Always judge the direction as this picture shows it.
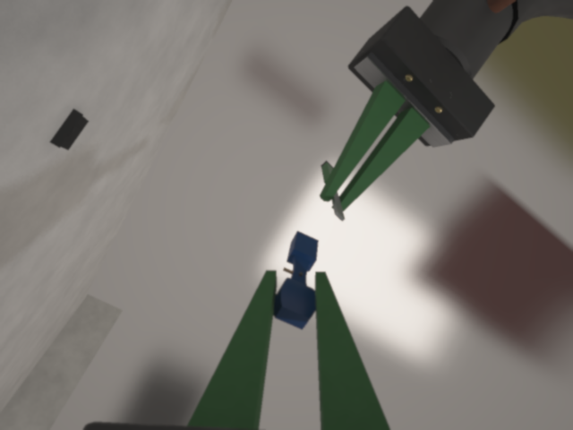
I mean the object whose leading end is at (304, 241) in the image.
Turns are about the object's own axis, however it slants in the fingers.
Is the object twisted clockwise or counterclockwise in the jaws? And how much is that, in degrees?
25 degrees clockwise
